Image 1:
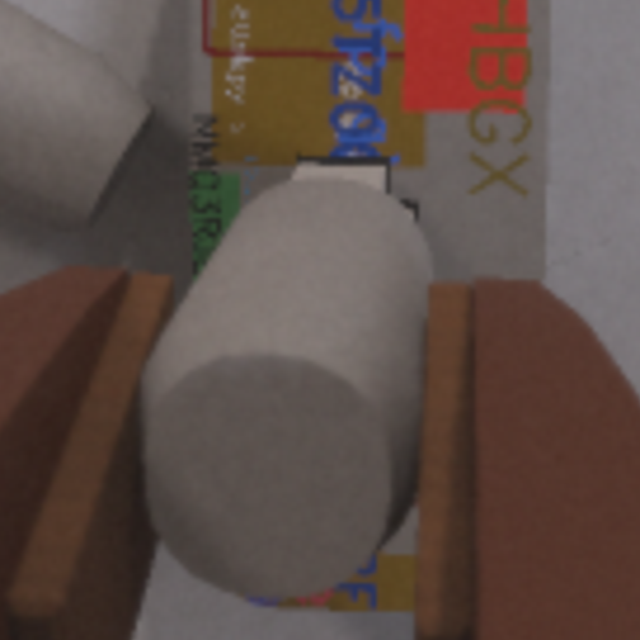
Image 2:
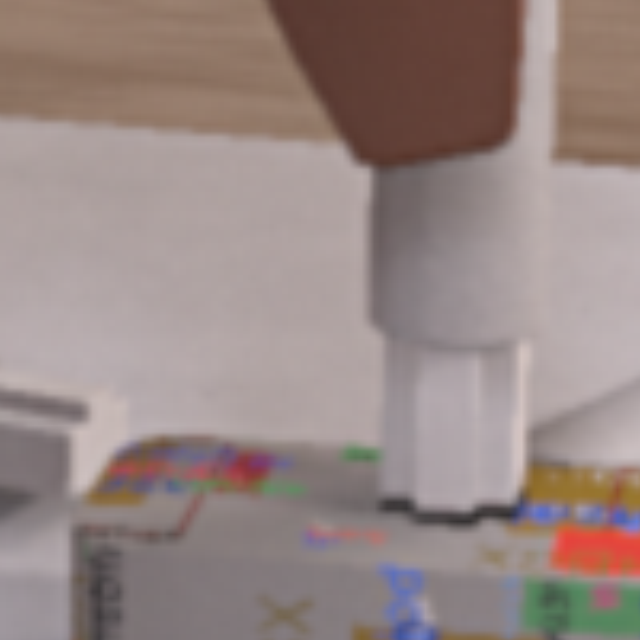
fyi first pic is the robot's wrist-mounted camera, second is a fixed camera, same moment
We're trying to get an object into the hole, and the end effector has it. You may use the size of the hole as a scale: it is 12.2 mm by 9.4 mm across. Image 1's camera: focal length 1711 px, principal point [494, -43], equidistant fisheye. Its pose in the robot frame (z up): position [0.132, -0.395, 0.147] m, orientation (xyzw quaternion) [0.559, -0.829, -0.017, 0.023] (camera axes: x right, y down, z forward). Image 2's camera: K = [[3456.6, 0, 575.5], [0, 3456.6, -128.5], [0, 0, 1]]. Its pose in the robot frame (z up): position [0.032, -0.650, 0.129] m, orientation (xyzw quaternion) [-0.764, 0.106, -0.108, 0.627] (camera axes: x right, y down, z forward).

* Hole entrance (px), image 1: [342, 234]
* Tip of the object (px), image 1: [341, 239]
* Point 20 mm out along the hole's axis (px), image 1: [322, 300]
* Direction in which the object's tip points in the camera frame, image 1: [-0.02, -0.05, 1.00]
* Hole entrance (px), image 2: [453, 501]
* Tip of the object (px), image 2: [452, 488]
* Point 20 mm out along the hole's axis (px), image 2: [459, 280]
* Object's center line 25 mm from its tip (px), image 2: [459, 212]
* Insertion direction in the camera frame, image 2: [-0.03, 0.98, 0.19]
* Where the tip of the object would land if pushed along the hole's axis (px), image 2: [451, 501]
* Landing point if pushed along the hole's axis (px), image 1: [342, 236]
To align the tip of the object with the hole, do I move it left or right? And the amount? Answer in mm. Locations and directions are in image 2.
Right, 0.1 mm
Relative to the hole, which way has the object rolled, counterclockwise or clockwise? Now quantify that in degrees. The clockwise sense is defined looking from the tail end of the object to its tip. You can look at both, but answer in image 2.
0°
